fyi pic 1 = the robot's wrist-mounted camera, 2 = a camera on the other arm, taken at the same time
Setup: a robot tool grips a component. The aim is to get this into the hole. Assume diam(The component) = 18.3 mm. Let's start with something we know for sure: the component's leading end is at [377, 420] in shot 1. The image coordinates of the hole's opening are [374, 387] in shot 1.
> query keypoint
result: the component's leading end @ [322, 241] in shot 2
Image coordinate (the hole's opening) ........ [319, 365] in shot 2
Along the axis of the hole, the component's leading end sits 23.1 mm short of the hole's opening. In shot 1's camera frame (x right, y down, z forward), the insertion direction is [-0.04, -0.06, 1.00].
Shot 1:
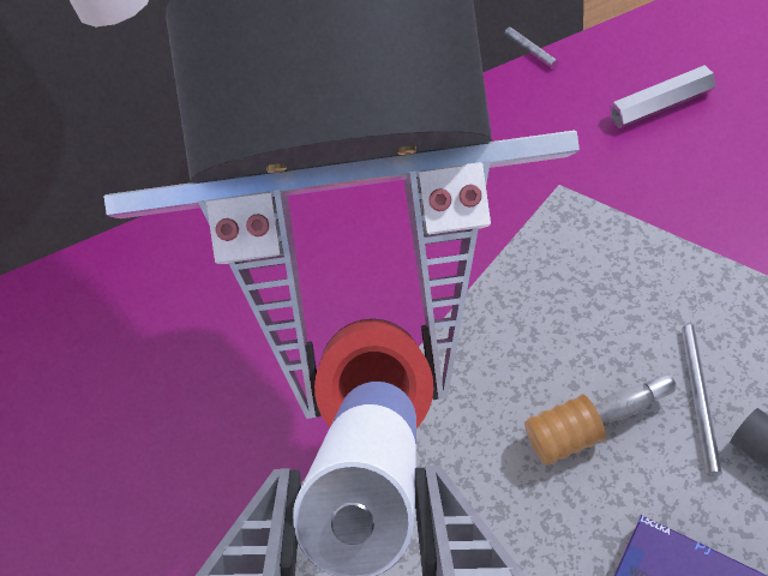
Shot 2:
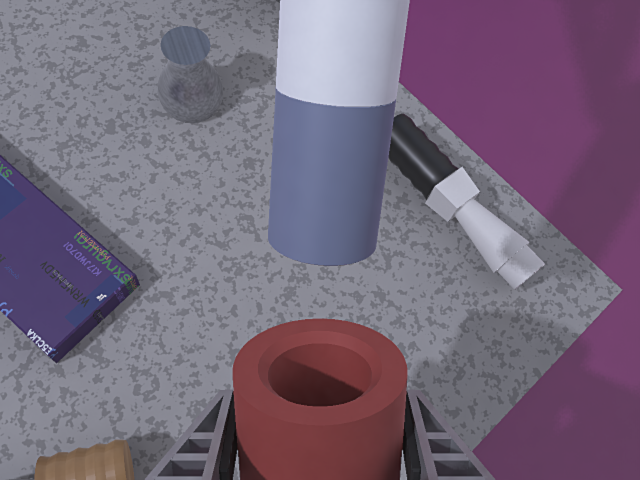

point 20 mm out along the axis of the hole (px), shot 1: [376, 403]
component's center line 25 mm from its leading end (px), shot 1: [370, 449]
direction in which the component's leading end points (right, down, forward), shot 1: [0.05, -0.06, 1.00]
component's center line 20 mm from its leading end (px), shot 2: [332, 126]
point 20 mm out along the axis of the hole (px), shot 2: [319, 266]
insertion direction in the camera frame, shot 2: [0.00, 0.90, 0.43]
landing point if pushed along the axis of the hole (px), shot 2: [321, 354]
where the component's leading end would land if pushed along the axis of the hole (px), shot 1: [374, 400]
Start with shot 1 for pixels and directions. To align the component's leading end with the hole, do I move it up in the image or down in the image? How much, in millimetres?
3.2 mm up
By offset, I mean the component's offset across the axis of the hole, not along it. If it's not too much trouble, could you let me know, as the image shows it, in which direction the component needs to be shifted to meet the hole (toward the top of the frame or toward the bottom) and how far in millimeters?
Toward the top of the frame, 3.2 mm
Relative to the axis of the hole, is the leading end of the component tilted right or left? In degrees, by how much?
5 deg right
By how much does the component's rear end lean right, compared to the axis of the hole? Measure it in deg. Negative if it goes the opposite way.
-5
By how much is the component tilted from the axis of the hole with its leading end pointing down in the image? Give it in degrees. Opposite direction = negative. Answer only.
0
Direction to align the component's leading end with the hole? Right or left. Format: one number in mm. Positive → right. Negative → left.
-0.1
